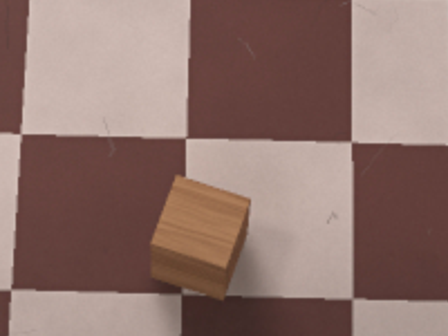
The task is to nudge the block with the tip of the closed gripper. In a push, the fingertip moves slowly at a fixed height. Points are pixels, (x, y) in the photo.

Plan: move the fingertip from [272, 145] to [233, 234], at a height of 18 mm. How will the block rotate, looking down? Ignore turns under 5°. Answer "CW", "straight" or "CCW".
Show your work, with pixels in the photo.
In the photo, it goes mostly down.
The center of mass is at [200, 238].
The push's line passes right of the center of mass.
Pushing down, right of the center of mass, turns it clockwise.
Answer: CW
